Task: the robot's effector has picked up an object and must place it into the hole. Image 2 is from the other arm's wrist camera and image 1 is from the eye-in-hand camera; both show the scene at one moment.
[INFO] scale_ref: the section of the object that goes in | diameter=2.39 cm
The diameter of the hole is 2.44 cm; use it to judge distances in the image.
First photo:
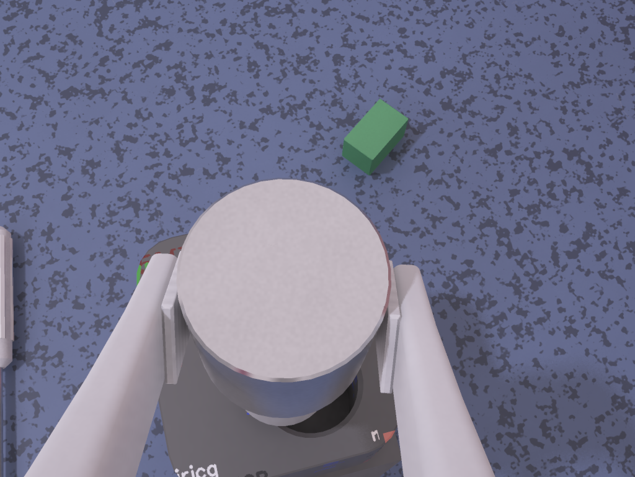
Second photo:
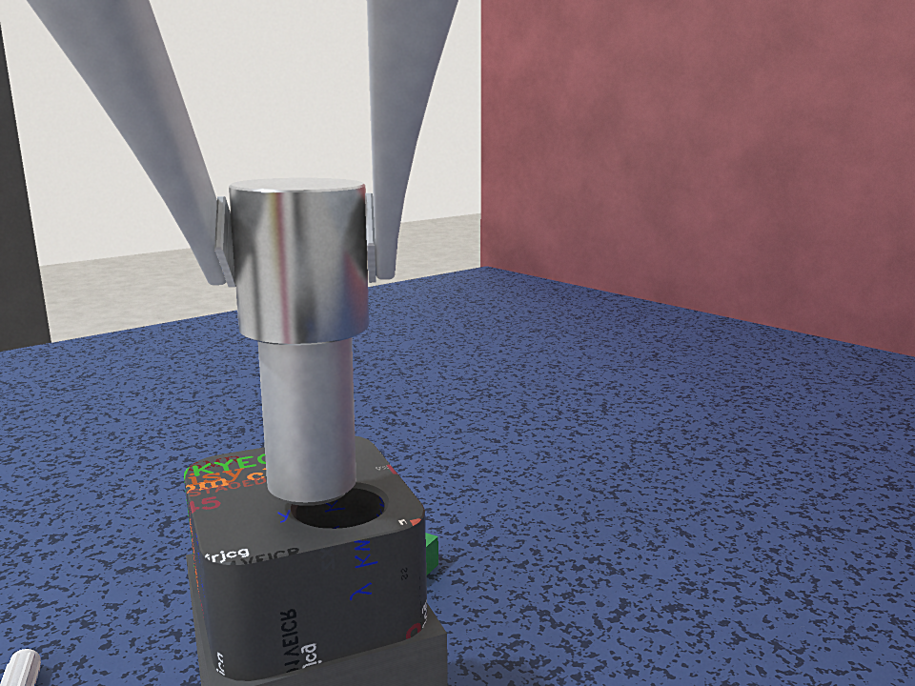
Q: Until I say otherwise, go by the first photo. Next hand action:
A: Shift the object 7.3 mm to the right. Then slide it straight in.
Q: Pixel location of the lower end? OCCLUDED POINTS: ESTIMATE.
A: (281, 378)
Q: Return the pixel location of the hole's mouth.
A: (310, 383)
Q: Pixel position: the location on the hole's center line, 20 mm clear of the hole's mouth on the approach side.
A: (312, 367)
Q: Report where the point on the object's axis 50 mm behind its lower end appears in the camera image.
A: (283, 327)
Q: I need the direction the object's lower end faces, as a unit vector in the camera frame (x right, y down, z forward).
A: [-0.05, 0.36, 0.93]
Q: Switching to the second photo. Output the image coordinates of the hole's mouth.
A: (340, 503)
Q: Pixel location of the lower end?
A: (312, 488)
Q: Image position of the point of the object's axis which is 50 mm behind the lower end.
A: (304, 311)
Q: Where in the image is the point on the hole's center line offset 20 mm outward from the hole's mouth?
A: (336, 437)
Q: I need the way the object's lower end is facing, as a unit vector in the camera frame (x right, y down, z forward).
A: [-0.01, 0.96, 0.29]
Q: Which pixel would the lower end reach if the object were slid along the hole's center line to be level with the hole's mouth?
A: (313, 505)
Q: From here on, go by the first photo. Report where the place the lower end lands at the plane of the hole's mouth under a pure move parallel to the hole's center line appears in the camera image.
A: (282, 382)
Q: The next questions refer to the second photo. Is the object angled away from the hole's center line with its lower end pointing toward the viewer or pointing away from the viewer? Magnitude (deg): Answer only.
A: 0 degrees
